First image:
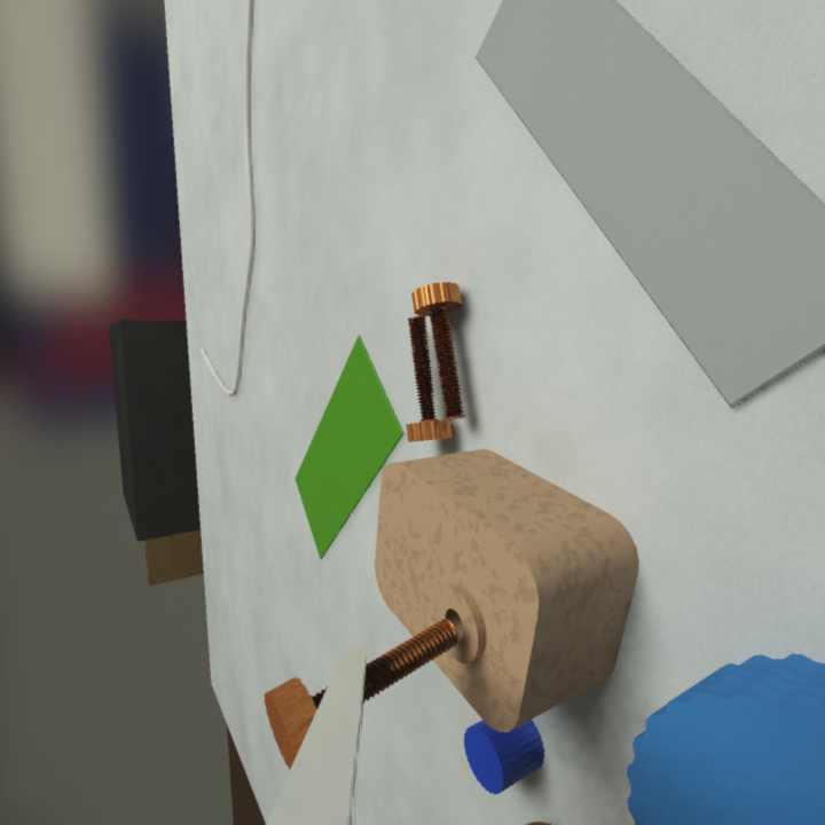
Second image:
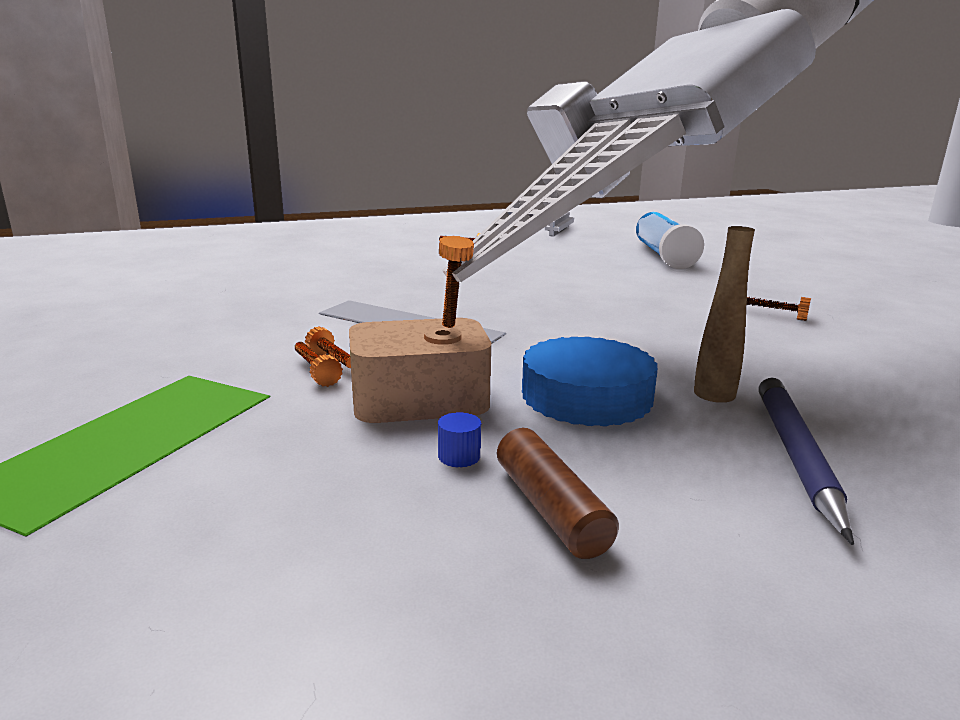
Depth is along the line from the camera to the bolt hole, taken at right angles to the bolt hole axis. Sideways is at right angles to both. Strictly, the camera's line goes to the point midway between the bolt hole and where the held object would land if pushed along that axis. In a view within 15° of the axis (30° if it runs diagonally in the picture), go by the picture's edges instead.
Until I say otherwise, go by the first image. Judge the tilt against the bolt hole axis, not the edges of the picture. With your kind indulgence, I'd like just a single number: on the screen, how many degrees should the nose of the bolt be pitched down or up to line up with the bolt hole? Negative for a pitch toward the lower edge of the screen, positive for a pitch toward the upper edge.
-8°
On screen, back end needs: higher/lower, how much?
Higher, 8°
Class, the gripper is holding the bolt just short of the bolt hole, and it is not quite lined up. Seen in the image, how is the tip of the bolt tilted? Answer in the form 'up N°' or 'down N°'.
up 8°
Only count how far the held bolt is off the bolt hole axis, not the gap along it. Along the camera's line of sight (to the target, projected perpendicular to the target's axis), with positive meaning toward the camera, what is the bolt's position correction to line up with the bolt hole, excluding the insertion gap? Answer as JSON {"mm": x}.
{"mm": -3}
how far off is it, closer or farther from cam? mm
closer, 3 mm
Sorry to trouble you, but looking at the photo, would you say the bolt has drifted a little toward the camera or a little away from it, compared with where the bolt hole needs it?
toward
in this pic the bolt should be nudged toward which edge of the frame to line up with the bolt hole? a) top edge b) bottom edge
a
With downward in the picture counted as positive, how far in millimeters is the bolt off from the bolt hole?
+1 mm
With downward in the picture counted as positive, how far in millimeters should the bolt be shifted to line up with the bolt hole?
-1 mm
